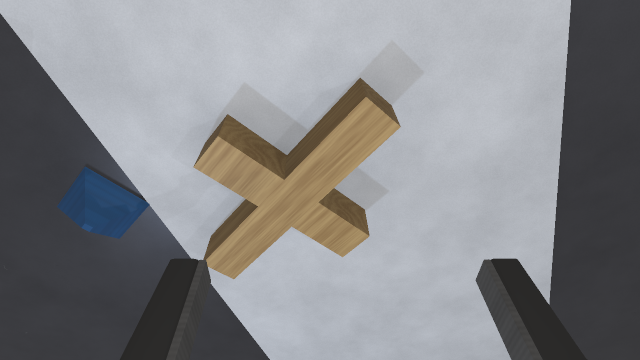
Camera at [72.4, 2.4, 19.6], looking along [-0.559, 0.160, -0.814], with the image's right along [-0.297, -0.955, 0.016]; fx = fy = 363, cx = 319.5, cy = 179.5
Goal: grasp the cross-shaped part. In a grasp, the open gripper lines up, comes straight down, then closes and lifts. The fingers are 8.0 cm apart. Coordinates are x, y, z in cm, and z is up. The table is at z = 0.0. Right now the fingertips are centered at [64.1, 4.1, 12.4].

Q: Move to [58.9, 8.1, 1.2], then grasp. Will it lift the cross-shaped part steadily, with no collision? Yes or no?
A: Yes
